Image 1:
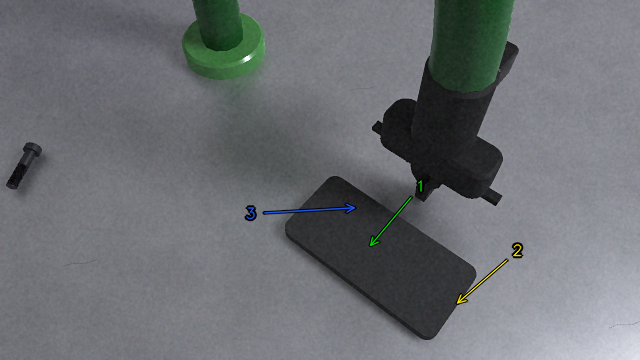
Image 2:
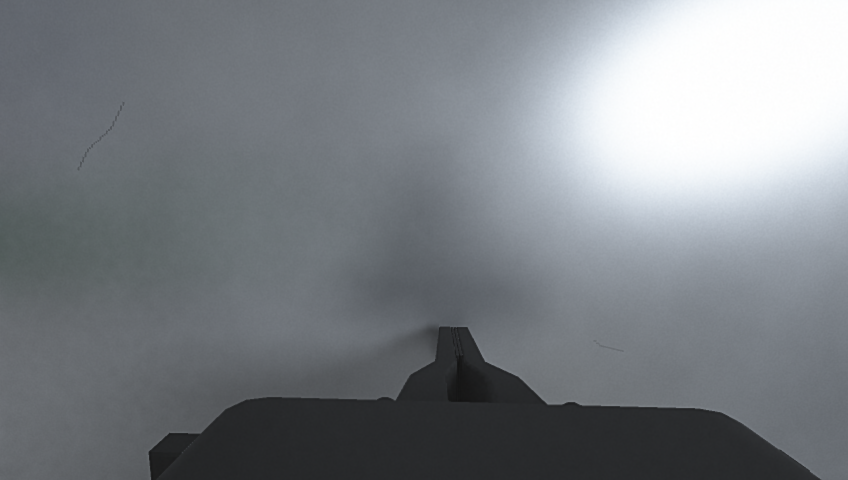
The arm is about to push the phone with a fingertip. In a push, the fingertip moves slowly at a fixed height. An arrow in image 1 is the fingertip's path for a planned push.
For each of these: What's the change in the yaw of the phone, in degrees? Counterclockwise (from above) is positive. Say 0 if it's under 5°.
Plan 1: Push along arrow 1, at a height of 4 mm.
8
